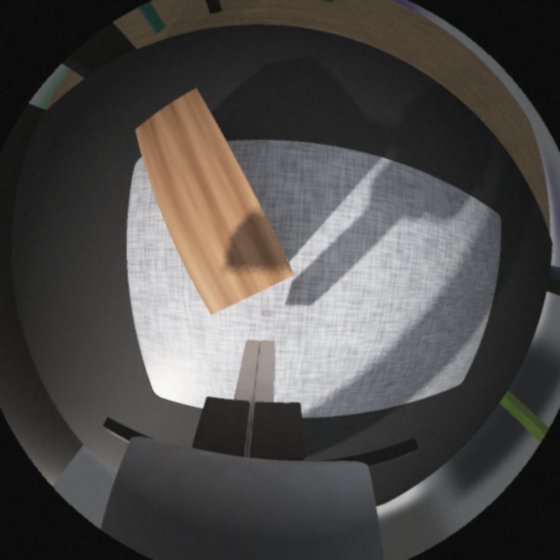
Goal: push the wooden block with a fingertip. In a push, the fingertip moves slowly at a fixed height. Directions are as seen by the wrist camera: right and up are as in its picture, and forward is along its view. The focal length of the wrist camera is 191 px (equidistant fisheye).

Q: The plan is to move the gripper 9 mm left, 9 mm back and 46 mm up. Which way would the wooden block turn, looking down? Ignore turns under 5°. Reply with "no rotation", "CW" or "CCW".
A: no rotation
